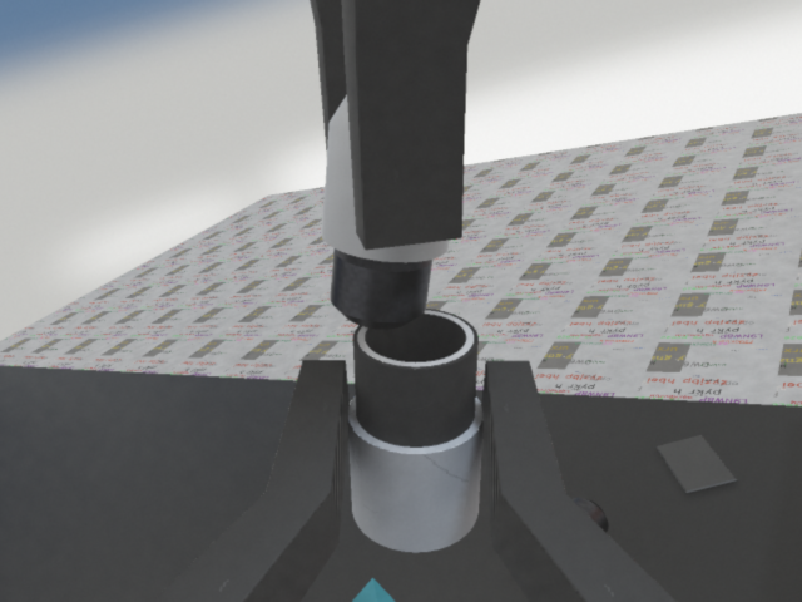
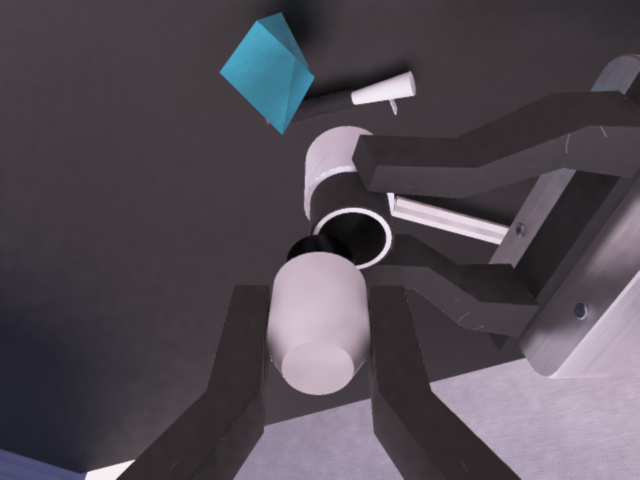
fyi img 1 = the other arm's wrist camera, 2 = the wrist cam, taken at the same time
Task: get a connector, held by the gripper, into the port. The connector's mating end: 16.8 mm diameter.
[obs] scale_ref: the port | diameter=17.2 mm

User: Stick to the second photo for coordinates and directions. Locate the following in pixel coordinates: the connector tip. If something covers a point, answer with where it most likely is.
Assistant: [320, 257]
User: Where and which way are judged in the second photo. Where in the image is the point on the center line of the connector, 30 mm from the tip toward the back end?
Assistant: [318, 337]
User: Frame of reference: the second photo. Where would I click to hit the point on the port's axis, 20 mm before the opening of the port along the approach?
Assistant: [355, 297]
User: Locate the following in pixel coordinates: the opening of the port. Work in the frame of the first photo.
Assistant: [415, 336]
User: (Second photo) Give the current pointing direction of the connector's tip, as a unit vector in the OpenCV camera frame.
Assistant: [0.02, -0.52, 0.85]
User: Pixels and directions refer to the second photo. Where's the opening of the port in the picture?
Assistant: [351, 240]
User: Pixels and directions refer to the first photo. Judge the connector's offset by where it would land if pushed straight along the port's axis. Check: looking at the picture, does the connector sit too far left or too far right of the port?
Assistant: Too far left
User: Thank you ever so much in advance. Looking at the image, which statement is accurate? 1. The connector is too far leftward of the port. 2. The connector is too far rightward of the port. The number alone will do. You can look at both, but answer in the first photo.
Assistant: 1
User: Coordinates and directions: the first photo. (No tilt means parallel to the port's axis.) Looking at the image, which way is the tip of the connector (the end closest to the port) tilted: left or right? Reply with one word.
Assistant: left
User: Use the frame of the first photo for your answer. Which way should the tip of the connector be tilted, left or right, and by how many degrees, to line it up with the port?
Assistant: Right, 7 degrees
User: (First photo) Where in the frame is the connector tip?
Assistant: [376, 314]
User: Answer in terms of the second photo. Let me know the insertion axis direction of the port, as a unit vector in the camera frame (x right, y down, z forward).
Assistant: [0.00, -0.63, 0.78]
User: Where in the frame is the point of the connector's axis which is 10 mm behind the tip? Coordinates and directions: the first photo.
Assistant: [382, 261]
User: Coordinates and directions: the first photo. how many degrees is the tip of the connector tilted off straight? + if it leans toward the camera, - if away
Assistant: +3°
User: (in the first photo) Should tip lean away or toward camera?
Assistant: away
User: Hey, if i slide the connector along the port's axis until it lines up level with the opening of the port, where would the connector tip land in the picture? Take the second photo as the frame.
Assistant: [320, 255]
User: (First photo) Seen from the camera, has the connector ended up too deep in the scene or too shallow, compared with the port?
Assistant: Too deep
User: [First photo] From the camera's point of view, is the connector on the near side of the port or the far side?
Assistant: The far side.
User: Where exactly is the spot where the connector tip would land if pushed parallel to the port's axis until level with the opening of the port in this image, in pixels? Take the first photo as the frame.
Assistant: [376, 318]
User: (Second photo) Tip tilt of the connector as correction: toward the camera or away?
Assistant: As correction, the tip should be tilted 7° toward the camera.
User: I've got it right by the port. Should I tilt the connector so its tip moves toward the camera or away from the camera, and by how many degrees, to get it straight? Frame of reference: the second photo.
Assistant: Tip toward the camera, 7°
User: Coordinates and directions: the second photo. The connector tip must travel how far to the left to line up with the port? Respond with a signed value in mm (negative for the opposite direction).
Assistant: -8.0
